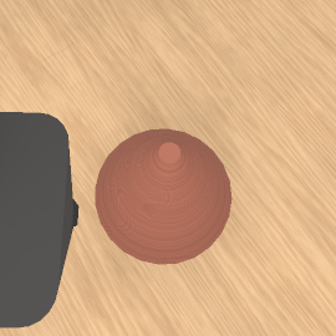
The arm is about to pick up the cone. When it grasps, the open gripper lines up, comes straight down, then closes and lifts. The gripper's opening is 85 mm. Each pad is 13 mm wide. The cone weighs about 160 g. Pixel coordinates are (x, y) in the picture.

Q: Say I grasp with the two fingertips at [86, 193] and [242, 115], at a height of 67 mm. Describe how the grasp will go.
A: It's held firmly, and lifts cleanly.
